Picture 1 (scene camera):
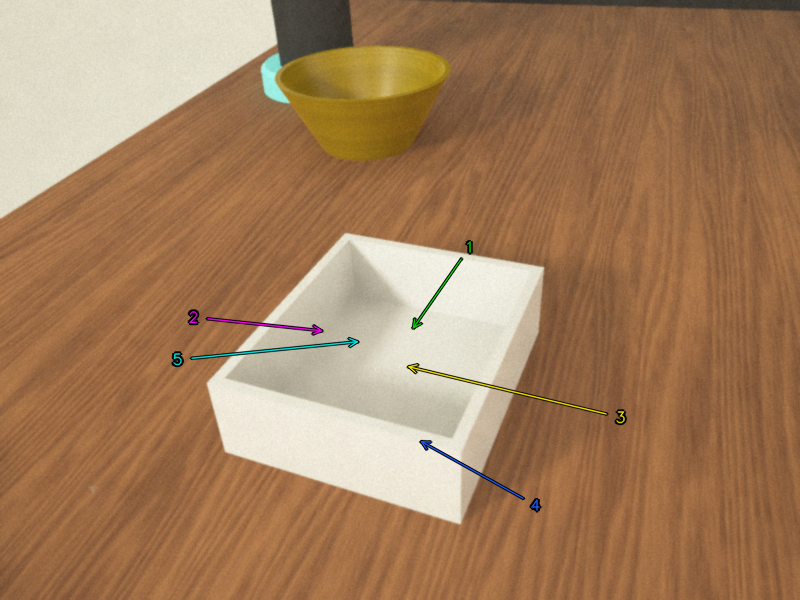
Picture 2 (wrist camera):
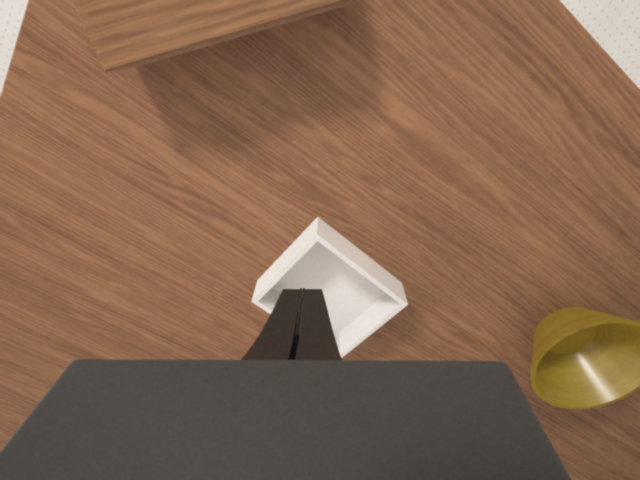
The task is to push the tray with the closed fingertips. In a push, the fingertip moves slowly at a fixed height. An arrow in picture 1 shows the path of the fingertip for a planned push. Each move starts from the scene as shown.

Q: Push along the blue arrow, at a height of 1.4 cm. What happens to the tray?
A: It slides, and turns clockwise by about 20° (seen from above).

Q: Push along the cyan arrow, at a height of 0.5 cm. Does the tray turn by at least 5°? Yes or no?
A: Yes
